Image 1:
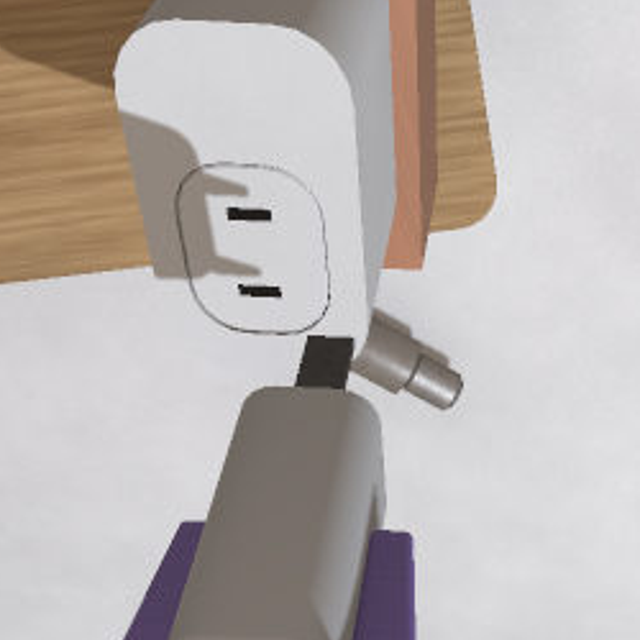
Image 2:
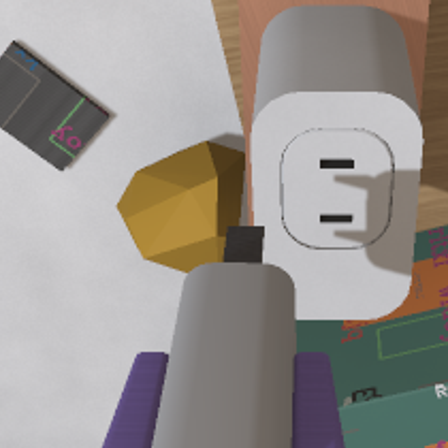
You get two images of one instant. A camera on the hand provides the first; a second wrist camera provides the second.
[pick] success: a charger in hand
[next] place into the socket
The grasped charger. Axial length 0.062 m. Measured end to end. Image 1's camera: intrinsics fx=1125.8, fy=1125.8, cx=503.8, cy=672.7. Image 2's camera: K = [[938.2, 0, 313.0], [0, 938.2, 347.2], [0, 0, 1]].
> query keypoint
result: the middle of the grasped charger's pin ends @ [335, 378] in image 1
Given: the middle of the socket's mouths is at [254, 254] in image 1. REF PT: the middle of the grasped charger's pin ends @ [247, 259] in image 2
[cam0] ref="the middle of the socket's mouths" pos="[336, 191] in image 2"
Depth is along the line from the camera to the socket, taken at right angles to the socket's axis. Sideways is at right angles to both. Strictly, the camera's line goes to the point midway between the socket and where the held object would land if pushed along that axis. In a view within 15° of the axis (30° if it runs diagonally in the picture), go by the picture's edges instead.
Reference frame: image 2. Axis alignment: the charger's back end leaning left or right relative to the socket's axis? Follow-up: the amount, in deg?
0 deg

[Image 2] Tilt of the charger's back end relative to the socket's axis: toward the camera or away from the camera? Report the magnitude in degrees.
Toward, 1 deg

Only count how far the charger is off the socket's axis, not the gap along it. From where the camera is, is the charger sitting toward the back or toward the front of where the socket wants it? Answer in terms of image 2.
front

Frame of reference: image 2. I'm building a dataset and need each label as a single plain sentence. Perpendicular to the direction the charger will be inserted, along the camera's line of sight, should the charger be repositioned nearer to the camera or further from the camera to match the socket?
It should be repositioned further from the camera.

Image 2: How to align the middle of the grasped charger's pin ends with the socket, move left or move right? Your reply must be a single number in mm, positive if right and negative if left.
16.5
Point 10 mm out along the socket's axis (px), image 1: [242, 287]
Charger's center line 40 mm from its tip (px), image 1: [289, 578]
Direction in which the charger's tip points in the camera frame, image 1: [0.04, -0.76, 0.65]
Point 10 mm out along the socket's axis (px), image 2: [337, 218]
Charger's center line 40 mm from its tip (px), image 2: [231, 413]
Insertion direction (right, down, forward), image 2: [0.00, -0.64, 0.77]
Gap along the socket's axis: 28.2 mm
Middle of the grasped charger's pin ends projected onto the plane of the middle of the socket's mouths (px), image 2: [255, 179]
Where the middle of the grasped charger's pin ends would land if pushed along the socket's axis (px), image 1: [360, 275]

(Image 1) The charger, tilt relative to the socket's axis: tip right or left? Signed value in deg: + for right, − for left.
0
